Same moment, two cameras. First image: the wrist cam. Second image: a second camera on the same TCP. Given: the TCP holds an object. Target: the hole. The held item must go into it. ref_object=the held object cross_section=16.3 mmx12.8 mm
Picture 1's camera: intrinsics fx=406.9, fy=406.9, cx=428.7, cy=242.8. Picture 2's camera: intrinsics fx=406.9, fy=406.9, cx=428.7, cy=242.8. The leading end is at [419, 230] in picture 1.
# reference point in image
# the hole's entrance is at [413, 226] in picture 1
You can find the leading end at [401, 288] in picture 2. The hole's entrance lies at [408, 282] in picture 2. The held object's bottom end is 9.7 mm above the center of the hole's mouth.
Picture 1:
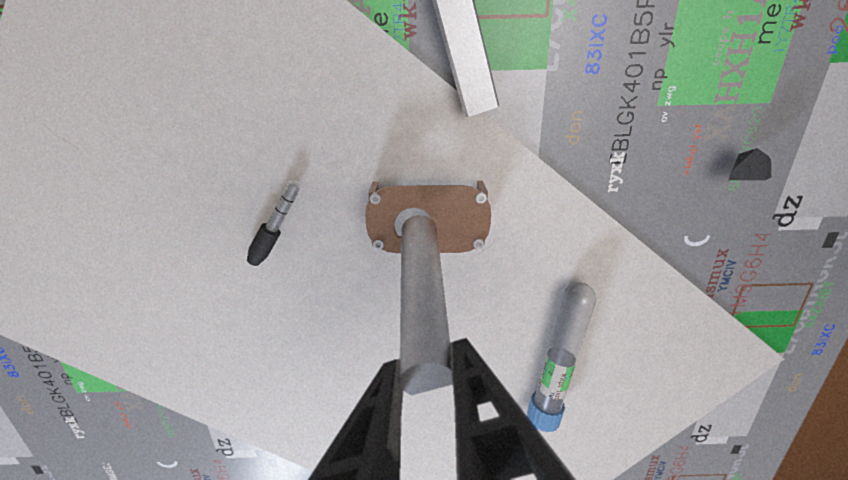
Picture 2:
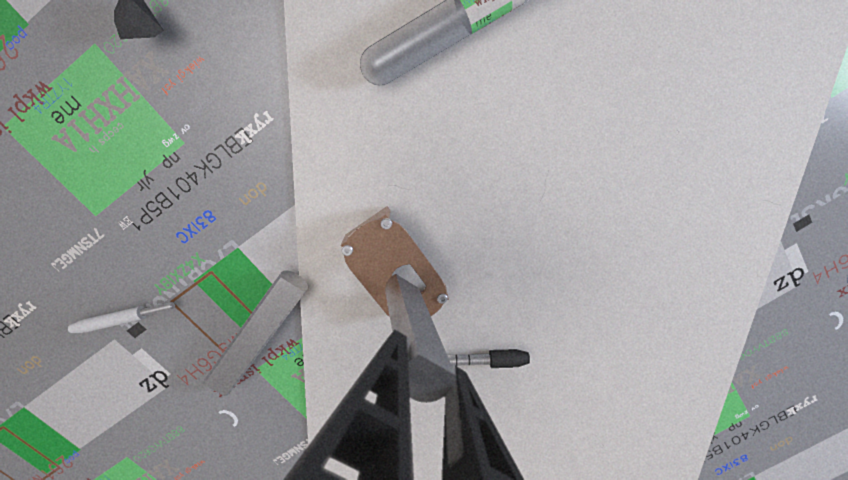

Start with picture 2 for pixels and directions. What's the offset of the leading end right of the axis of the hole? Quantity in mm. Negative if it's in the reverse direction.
-3
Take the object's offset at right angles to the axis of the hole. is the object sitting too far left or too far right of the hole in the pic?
too far left
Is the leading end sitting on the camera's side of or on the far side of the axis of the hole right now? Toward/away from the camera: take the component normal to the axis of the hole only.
camera's side
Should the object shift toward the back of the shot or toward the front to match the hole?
Toward the back
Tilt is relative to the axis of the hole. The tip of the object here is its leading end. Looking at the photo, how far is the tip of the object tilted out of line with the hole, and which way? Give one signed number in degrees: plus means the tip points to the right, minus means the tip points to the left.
-6°
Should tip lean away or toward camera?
toward
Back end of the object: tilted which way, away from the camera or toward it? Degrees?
Toward the camera, 7°
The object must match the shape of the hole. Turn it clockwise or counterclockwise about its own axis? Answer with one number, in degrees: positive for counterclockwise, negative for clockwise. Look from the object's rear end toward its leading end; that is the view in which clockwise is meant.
-20
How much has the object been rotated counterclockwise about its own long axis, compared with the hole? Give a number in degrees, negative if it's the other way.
20
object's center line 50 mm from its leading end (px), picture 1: [423, 305]
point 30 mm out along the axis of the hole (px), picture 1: [412, 255]
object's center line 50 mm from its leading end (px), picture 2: [415, 331]
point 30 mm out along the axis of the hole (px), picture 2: [409, 310]
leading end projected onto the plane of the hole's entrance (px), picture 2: [402, 280]
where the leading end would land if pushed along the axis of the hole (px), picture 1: [419, 222]
